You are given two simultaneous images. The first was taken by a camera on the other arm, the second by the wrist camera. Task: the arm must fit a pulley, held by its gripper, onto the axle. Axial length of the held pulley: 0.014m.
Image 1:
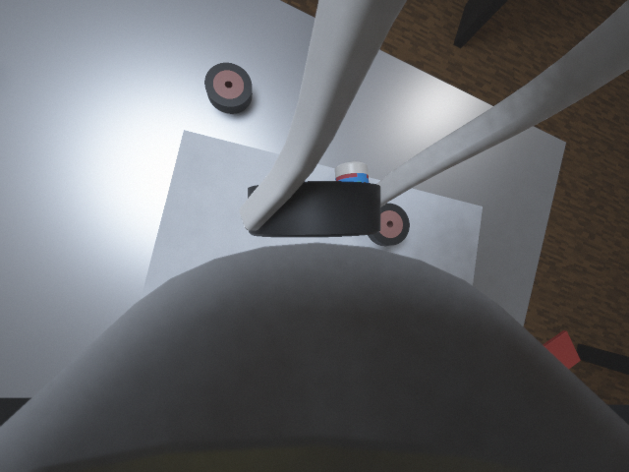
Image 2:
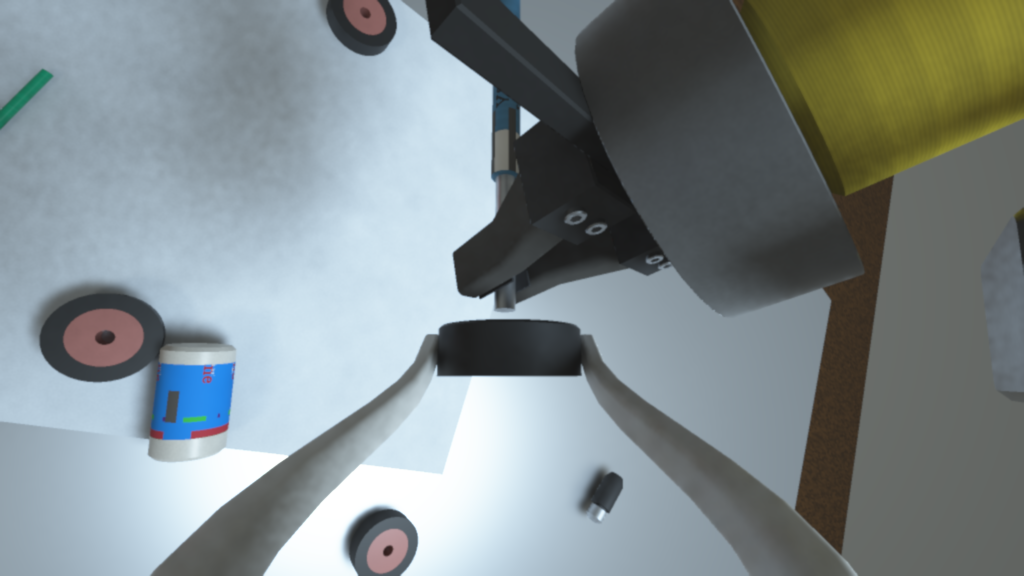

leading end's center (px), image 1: (314, 233)
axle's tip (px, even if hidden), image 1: (317, 248)
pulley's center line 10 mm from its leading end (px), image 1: (314, 202)
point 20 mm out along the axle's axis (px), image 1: (318, 187)
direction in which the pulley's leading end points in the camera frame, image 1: [0.02, 1.00, 0.07]
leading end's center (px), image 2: (509, 327)
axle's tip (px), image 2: (504, 310)
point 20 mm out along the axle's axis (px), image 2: (503, 377)
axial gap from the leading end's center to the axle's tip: 5.3 mm
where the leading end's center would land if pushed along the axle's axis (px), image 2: (509, 310)
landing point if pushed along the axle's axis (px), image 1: (314, 249)
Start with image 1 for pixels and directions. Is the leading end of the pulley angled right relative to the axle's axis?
yes
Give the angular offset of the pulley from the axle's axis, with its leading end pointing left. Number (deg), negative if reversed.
-1.9
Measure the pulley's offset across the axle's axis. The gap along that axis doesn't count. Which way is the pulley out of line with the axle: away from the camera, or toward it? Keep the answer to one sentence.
It is out of line toward the camera.
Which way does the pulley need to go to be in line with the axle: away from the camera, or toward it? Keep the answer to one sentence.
It needs to go away from the camera.
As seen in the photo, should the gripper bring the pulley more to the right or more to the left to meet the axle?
It should bring it more to the right.
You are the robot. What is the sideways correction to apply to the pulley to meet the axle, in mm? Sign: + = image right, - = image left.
+1.1 mm
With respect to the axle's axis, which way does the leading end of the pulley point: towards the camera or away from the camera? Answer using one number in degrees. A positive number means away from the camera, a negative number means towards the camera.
-1.7
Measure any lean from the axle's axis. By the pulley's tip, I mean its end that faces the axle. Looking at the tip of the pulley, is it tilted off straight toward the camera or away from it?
Toward
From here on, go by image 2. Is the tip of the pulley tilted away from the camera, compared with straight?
No
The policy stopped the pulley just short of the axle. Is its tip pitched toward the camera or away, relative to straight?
Its tip is pitched toward the camera.
